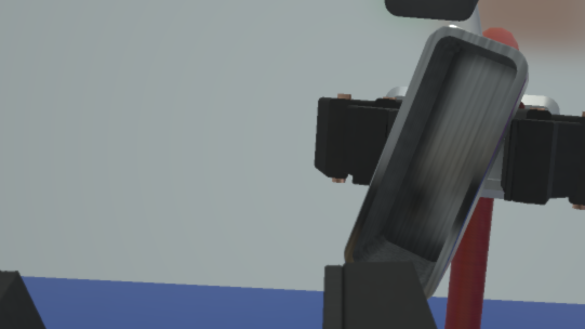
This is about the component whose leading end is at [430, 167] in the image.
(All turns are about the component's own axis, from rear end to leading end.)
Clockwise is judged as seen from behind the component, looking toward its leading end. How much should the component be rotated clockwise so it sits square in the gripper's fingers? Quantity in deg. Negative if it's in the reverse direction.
18

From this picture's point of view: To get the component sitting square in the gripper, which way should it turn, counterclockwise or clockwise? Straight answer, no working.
Counterclockwise

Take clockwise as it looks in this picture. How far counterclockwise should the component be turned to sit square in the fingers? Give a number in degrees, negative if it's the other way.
18
